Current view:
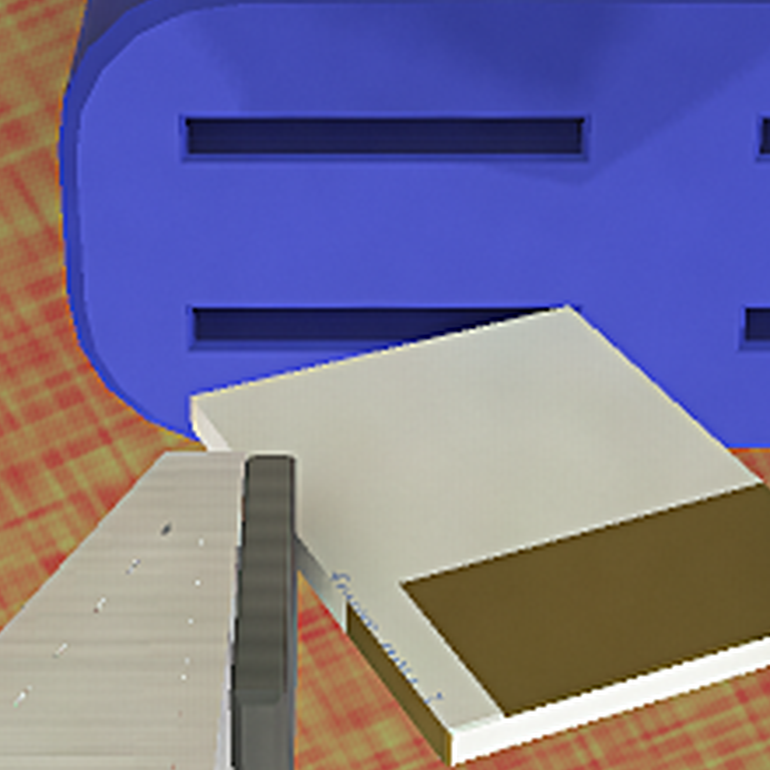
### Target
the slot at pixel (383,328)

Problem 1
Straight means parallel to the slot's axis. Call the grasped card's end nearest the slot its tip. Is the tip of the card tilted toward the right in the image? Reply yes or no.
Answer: no
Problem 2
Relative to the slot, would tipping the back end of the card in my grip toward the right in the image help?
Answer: No
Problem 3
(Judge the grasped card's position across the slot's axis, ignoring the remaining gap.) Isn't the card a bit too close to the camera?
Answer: Yes
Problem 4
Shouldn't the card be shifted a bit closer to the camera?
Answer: No
